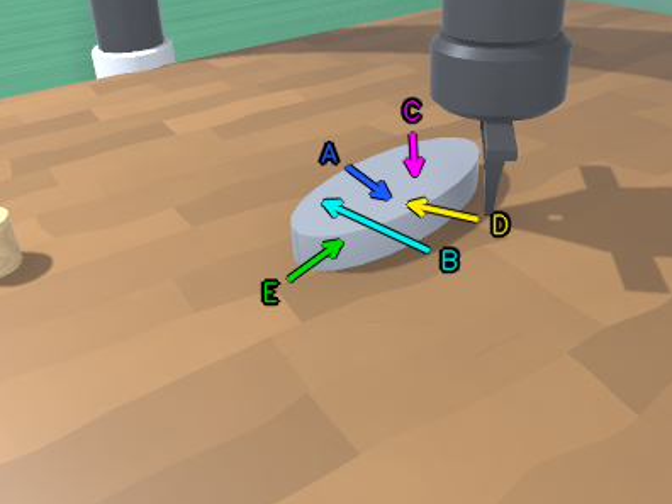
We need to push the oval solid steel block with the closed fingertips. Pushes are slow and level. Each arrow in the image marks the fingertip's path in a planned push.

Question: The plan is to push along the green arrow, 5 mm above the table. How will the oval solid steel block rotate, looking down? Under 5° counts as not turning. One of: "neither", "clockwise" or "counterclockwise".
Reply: neither
